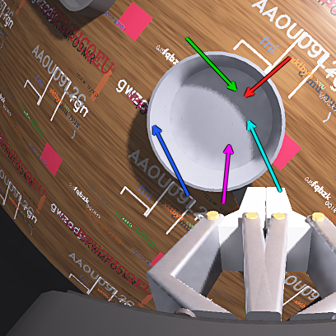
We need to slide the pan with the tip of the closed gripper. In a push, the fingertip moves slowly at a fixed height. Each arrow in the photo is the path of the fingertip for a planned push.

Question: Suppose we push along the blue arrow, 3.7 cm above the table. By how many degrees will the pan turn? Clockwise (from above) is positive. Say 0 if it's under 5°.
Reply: 30
